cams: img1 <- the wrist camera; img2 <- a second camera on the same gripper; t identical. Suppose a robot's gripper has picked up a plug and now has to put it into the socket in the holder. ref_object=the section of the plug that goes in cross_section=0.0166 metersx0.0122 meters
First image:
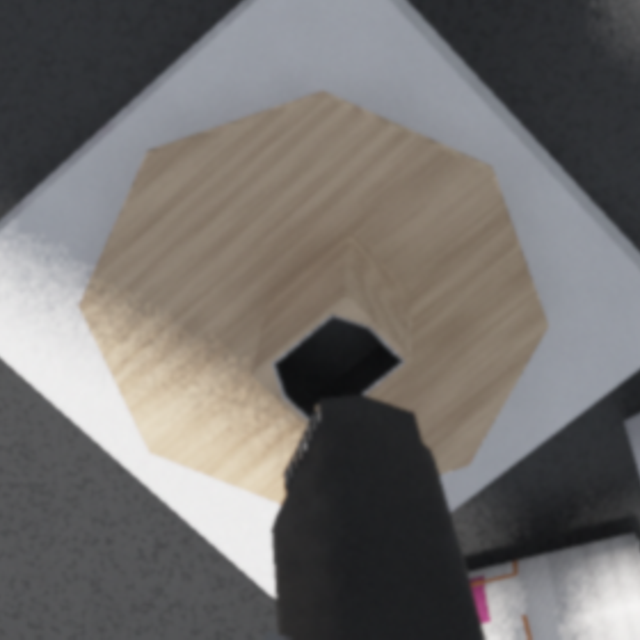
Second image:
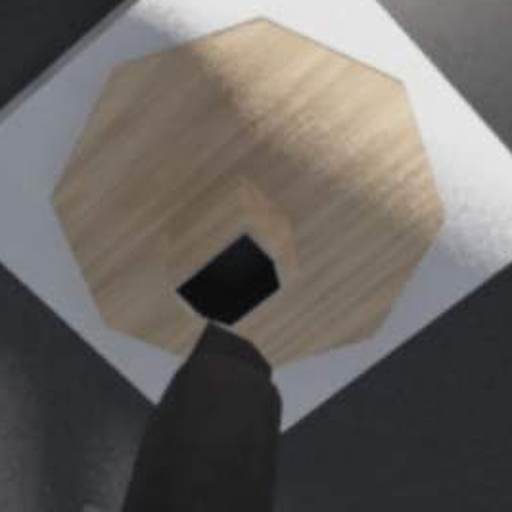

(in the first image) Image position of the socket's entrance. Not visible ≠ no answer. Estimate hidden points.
[332, 368]

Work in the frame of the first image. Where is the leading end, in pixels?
[344, 449]

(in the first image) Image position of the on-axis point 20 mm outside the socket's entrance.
[325, 446]

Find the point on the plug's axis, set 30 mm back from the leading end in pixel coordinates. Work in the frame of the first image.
[373, 615]

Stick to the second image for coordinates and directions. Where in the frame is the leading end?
[220, 377]

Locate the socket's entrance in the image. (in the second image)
[232, 284]

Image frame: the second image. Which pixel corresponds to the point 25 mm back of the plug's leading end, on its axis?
[199, 486]

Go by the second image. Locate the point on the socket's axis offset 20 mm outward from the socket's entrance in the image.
[237, 350]

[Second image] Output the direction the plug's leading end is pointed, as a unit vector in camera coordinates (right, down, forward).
[0.13, -0.29, 0.95]

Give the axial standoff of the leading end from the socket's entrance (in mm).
24 mm

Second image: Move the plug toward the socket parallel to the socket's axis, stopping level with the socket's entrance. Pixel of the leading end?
[217, 296]

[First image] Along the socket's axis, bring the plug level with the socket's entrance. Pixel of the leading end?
[350, 354]

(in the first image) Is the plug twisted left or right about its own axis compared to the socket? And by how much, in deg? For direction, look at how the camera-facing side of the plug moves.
left, 22 degrees

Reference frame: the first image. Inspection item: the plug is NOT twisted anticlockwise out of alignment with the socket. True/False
False

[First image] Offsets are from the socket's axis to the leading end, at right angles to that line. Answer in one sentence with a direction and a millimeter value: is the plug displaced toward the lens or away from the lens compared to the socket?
It is displaced 2 mm toward the lens.

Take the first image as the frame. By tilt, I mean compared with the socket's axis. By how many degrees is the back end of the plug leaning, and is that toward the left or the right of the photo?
8°, toward the right.

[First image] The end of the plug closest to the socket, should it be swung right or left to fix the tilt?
It should be swung right.

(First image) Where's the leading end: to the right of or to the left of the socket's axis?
right

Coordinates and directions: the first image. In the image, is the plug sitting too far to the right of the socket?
Yes
